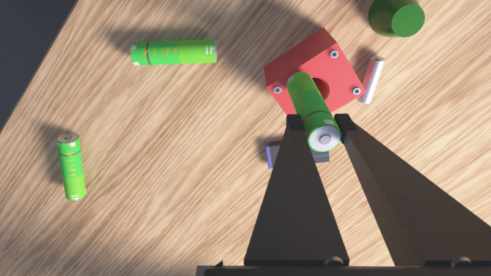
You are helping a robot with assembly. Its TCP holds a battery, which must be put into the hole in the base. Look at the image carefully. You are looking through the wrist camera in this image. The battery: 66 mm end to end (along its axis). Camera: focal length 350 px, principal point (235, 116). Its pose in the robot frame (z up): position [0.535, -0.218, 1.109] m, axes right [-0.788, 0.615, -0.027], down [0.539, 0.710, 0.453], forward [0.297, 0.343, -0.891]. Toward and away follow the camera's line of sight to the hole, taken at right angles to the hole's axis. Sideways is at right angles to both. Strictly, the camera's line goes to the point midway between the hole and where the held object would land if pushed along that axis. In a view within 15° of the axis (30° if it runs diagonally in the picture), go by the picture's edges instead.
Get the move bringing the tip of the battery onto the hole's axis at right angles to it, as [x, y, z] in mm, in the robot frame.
[-4.1, 12.4, 0.0]
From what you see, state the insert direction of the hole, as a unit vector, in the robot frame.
[0.00, 0.00, -1.00]
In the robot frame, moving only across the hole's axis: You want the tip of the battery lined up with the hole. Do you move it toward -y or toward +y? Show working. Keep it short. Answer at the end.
Move to the right ≈ 6.8 mm, along [-0.97, 0.22, 0.00]
Move further from the camera ≈ 11.1 mm, along [0.22, 0.97, 0.00]
y: 6.8 × 0.22 + 11.1 × 0.97 = 12.3 mm
Final answer: +y
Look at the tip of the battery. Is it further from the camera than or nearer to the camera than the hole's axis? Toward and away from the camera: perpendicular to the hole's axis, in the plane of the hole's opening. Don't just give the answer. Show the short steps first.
Leading end at (299, 83), hole at (313, 91)
Gap along the axis ≈ 3.9 mm
Pushed straight in, it lands at (298, 81)
Its miss has a component of 14.4 px nearer to the camera
Scale that way ≈ 1.3 px/mm
Offset = 14.4 / 1.3 = 11.1 mm
Final answer: Nearer
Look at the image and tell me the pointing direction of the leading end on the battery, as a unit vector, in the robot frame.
[0.01, -0.12, -0.99]
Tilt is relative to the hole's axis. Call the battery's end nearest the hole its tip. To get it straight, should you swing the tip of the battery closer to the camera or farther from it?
farther
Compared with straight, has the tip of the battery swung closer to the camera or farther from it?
closer
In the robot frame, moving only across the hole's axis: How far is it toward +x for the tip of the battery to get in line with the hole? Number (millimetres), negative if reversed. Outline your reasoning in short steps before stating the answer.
Move to the right ≈ 6.8 mm, along [-0.97, 0.22, 0.00]
Move further from the camera ≈ 11.1 mm, along [0.22, 0.97, 0.00]
x: 6.8 × -0.97 + 11.1 × 0.22 = -4.2 mm
Final answer: -4.2
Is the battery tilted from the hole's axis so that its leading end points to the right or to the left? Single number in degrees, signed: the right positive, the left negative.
-2
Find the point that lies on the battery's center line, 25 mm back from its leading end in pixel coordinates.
(307, 101)
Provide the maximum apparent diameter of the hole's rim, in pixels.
28 px
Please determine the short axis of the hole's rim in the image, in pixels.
25 px
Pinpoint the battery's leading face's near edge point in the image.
(295, 72)
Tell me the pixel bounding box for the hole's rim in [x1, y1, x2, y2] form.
[299, 78, 327, 103]
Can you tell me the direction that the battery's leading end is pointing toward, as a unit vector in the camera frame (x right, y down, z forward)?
[-0.05, -0.53, 0.85]
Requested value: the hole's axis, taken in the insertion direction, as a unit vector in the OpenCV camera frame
[0.03, -0.45, 0.89]
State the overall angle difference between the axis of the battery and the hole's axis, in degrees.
7 deg
